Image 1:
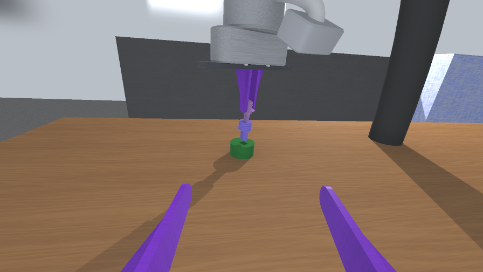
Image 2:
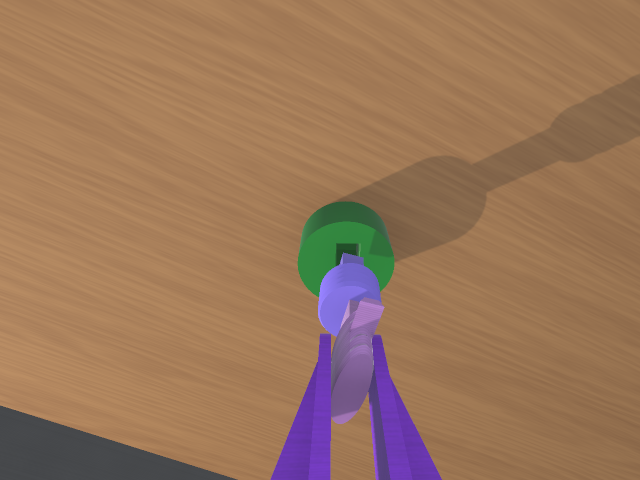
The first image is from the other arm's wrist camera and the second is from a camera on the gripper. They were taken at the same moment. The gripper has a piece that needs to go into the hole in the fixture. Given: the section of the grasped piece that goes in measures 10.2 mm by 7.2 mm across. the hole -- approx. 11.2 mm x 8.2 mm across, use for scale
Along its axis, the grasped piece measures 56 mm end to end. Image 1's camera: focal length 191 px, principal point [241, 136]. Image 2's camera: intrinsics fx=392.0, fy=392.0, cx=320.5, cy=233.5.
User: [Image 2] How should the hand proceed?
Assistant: Tilt the piece's back end 3° away from the camera, pivoting on its tip. Turn it 14° counterclockwise, as seen from its back end. Then slide it straight in.
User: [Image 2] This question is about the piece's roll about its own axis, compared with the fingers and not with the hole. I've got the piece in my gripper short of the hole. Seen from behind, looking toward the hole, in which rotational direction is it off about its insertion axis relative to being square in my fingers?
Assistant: Clockwise
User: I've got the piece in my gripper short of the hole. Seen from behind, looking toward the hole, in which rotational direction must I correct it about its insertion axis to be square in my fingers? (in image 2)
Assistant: Counter-clockwise
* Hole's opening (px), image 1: [243, 143]
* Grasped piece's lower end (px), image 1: [243, 139]
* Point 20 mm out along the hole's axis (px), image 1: [244, 130]
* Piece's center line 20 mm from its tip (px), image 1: [245, 126]
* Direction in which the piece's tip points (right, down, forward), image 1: [-0.11, 0.92, 0.39]
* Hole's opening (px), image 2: [347, 257]
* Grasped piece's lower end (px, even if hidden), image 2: [349, 266]
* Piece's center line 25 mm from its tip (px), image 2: [349, 308]
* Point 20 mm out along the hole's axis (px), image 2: [349, 289]
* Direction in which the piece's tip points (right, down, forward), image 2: [0.06, -0.41, 0.91]
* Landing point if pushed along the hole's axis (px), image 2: [348, 258]
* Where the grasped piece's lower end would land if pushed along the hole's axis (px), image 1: [243, 143]
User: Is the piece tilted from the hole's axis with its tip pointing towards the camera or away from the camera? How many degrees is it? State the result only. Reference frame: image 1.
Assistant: 1° away
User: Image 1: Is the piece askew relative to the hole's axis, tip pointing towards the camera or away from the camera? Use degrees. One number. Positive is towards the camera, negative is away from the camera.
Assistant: -1
